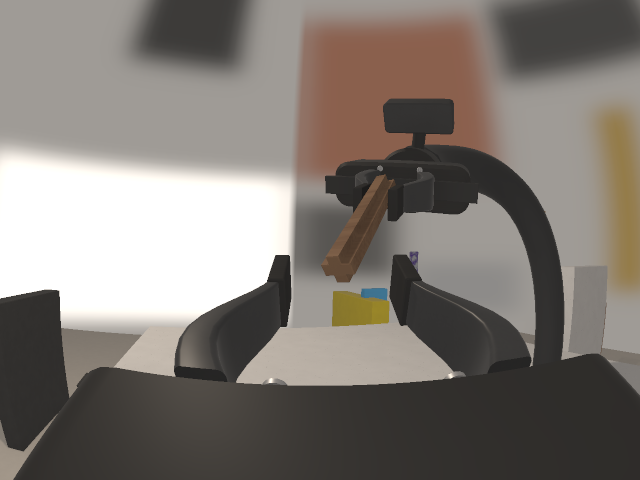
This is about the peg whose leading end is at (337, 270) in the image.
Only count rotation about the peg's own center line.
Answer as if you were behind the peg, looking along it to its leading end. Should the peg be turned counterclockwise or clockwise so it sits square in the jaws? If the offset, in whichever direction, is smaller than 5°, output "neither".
counterclockwise

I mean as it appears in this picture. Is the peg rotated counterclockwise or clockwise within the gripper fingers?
counterclockwise

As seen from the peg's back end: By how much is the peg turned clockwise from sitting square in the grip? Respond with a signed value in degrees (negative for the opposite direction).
+14

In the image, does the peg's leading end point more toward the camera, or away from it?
toward

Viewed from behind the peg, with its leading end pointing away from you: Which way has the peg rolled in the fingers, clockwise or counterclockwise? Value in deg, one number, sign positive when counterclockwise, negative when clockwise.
-14
